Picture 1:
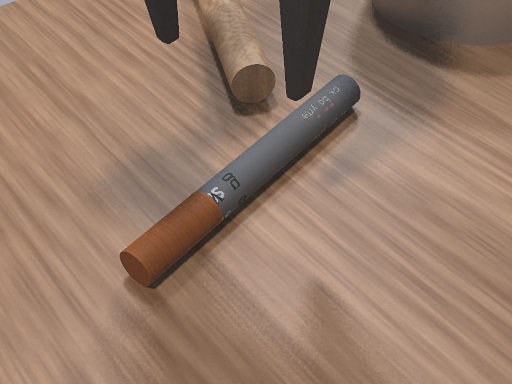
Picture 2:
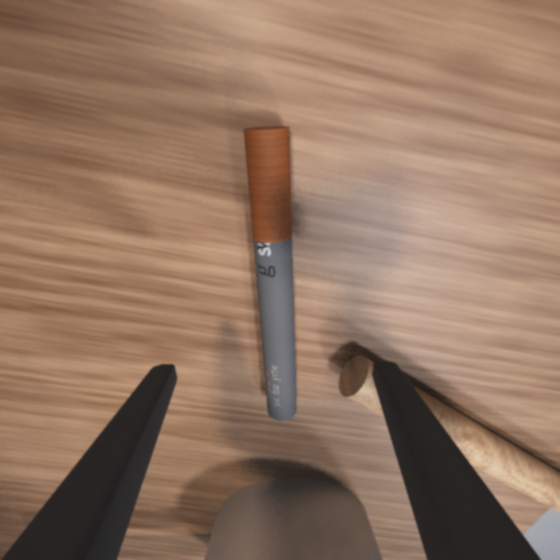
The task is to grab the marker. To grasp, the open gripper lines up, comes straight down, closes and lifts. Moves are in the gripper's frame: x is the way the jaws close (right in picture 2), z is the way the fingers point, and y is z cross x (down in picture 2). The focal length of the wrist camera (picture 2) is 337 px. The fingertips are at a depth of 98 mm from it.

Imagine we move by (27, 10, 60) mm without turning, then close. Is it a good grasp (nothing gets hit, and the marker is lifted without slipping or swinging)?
No

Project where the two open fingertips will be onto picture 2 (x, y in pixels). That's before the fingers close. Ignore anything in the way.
(273, 295) and (397, 292)
